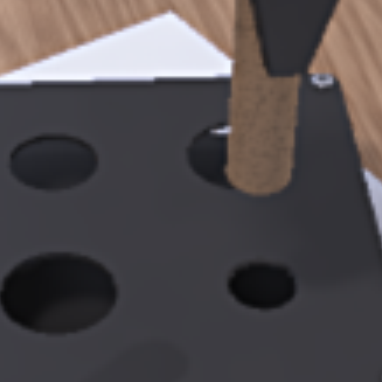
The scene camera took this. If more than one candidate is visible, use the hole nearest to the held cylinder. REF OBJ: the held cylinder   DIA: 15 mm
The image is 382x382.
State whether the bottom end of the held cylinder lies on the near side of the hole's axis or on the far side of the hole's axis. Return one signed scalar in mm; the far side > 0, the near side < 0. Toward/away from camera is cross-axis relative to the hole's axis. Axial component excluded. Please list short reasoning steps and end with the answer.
Tip at (258, 178), hole at (262, 283)
Gap along the axis ≈ 38.0 mm
Pushed straight in, it lands at (250, 296)
Its miss has a component of 14.0 px to the near side
Scale that way ≈ 2.79 px/mm
Offset = 14.0 / 2.79 = 5.0 mm
So: -5.0
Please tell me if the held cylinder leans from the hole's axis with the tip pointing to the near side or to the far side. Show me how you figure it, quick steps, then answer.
If it were straight, the held cylinder would be seen about 50° from end-on
It's seen about 46° from end-on
Its rear end leans 50 - 46 = 4° to the near side, so its tip points to the far side
So: Far side
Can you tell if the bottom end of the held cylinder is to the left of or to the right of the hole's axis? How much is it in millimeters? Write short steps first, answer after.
Tip at (258, 178), hole at (262, 283)
Gap along the axis ≈ 38.0 mm
Pushed straight in, it lands at (250, 296)
Its miss has a component of 11.4 px left
Scale that way ≈ 4.03 px/mm
Offset = 11.4 / 4.03 = 2.8 mm
So: Left, 2.8 mm
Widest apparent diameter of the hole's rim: 69 px
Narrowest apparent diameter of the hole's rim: 47 px
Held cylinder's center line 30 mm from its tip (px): (265, 80)
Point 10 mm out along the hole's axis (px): (265, 253)
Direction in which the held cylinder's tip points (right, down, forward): [-0.04, 0.76, 0.65]
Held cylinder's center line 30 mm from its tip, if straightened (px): (265, 74)
